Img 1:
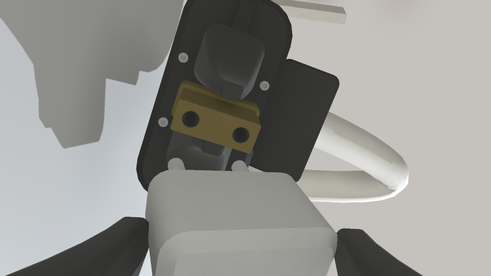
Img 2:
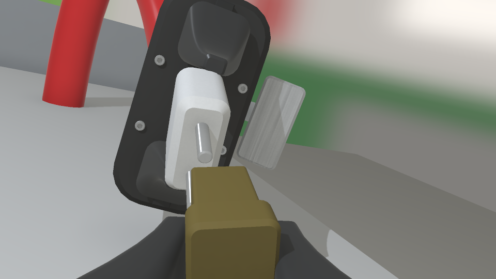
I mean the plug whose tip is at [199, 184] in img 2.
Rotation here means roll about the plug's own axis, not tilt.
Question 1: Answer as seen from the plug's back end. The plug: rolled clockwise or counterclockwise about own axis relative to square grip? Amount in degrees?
Clockwise, 10 degrees
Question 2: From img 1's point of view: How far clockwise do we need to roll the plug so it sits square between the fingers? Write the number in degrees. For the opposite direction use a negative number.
-10
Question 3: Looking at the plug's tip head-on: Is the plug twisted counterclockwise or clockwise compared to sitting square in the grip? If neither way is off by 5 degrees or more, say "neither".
Counterclockwise
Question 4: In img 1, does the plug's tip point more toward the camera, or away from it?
Away
